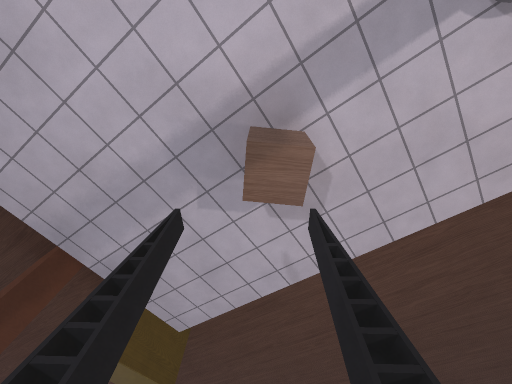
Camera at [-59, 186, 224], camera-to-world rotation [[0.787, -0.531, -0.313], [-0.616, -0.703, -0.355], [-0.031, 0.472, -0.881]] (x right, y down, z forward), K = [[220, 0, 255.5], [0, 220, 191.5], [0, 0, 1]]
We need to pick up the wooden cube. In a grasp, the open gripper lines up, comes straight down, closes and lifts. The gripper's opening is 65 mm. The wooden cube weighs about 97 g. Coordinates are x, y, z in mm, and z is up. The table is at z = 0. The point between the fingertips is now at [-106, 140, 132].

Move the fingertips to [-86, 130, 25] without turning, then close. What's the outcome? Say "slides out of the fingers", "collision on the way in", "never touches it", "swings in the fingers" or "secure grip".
secure grip
